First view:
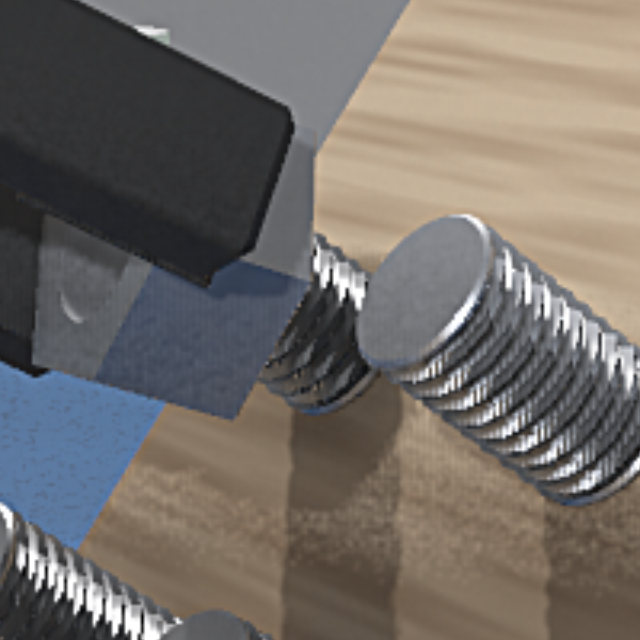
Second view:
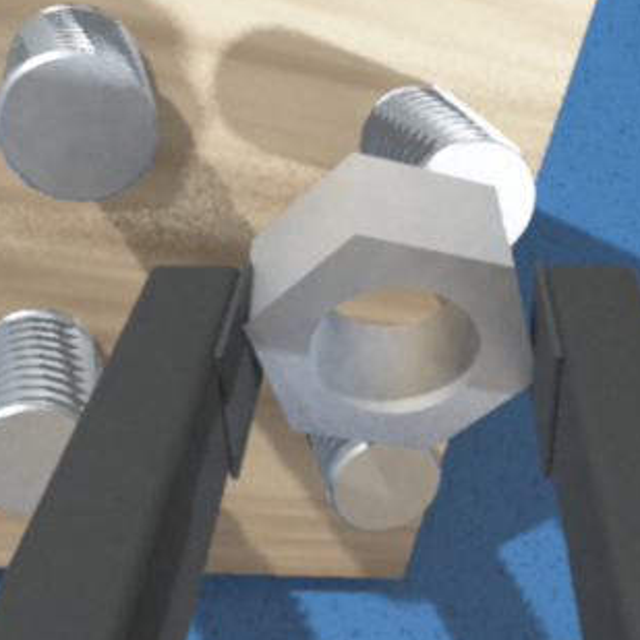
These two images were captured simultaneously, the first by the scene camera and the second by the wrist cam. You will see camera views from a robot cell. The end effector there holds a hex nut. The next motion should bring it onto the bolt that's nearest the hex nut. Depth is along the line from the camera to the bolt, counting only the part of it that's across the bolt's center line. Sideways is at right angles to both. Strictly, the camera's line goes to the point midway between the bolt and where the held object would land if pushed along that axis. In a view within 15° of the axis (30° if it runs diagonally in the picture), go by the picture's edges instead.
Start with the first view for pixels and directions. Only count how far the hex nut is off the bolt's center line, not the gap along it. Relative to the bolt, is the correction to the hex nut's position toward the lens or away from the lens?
Toward the lens
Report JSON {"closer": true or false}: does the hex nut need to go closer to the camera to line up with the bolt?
{"closer": true}
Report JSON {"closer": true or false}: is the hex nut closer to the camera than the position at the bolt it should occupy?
{"closer": false}
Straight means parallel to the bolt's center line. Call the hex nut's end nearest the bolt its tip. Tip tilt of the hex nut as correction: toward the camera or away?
As correction, the tip should be tilted 5° away from the camera.
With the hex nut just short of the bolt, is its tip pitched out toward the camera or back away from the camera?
Out toward the camera
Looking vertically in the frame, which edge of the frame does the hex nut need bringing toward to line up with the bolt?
The top edge
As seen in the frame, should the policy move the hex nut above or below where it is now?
Above
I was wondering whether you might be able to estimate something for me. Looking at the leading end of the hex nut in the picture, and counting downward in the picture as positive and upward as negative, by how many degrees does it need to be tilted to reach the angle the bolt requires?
+18°
